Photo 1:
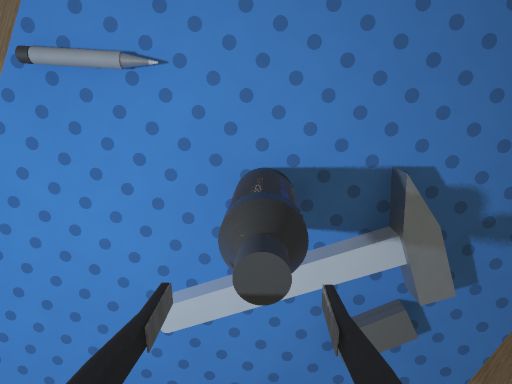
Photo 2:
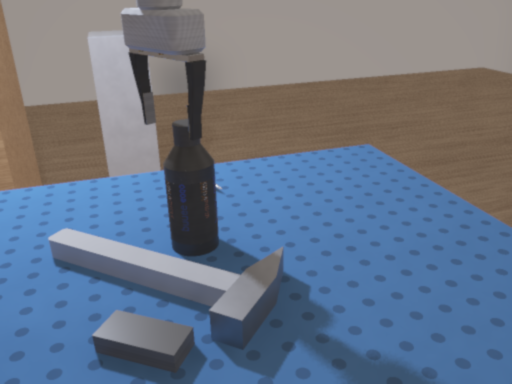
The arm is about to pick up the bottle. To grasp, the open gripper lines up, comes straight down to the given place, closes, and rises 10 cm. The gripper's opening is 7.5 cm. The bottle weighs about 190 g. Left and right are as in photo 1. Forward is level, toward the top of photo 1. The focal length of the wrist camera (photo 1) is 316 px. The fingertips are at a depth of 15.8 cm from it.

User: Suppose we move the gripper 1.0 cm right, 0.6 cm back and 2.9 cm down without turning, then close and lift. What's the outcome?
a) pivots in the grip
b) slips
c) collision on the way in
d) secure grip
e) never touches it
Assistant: b

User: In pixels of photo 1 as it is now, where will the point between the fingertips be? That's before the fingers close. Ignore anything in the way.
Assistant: (267, 276)
